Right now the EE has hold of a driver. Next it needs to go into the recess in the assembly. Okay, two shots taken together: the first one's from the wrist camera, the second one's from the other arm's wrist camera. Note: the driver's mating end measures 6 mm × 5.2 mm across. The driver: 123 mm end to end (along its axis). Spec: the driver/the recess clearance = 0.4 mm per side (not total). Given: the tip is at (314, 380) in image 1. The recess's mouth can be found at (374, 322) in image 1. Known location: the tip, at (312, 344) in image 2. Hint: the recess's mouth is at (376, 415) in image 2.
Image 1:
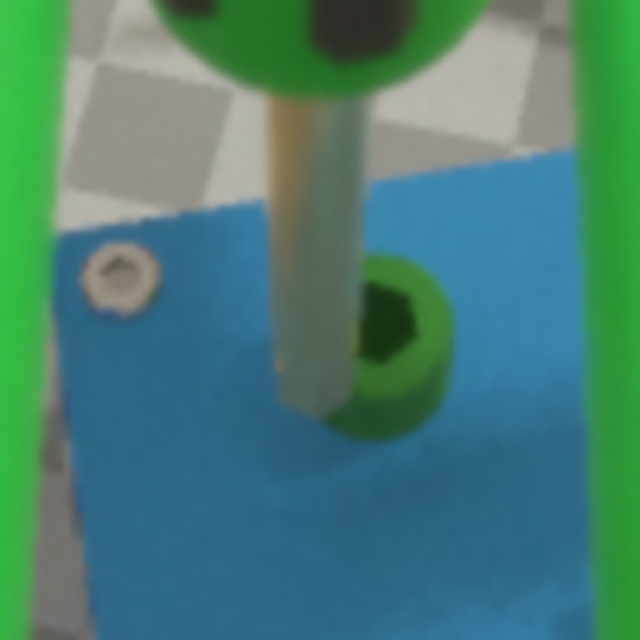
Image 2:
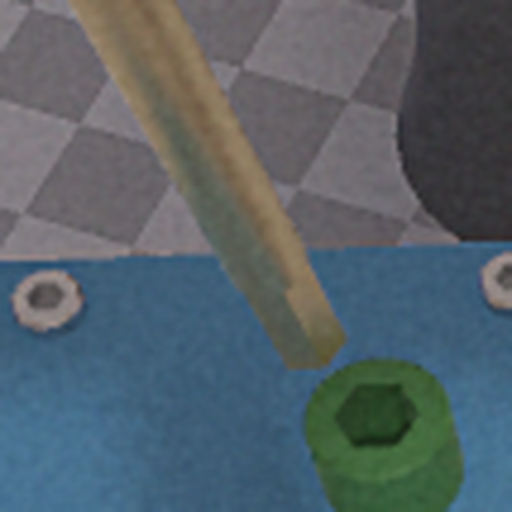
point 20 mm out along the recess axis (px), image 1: (374, 198)
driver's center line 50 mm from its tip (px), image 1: (317, 136)
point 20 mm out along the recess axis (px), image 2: (328, 253)
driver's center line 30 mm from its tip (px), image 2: (165, 78)
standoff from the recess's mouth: 3 mm
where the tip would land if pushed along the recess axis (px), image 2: (318, 363)
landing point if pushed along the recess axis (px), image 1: (315, 394)

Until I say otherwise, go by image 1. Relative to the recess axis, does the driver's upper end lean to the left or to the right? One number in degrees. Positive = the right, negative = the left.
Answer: 1.0

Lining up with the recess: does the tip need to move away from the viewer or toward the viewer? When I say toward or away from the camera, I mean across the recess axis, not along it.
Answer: away

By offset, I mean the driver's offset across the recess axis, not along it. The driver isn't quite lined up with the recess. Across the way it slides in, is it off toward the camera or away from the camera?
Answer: toward

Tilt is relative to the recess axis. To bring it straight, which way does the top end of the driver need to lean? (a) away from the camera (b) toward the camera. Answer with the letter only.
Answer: a

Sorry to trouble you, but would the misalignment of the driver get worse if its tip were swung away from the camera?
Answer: Yes

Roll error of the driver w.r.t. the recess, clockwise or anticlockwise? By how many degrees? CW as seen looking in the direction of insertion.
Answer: clockwise, 4.6 deg

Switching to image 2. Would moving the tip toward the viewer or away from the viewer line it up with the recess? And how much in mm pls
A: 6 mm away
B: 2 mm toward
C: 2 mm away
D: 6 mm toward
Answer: D

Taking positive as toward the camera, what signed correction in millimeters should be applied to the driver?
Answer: +6 mm
